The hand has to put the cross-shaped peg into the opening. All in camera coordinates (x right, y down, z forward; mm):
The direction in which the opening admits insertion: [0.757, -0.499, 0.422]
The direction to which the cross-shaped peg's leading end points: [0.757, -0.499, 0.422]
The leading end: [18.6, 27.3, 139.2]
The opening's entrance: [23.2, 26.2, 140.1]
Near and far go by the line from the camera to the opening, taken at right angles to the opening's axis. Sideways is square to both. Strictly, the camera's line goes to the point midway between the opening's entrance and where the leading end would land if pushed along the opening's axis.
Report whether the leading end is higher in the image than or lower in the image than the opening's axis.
higher
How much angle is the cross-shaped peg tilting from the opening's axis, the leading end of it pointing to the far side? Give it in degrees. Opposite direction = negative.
0
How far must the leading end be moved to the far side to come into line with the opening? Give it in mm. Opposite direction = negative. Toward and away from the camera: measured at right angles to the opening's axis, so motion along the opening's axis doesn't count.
-0.6
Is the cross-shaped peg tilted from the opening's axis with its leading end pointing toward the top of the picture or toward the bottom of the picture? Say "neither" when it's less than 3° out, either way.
neither
